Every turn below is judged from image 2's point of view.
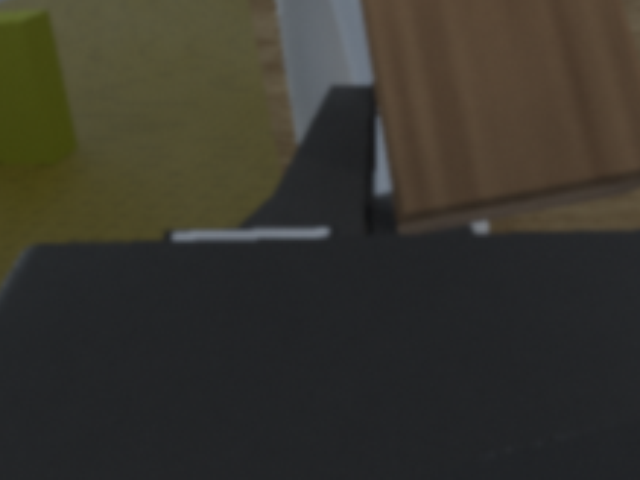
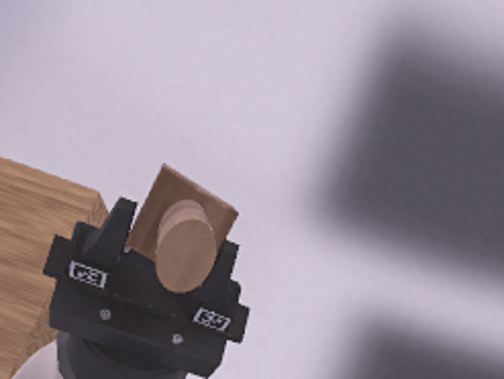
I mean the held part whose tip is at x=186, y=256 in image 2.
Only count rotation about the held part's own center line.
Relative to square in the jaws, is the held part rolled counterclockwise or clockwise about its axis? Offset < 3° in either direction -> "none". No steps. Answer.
Clockwise
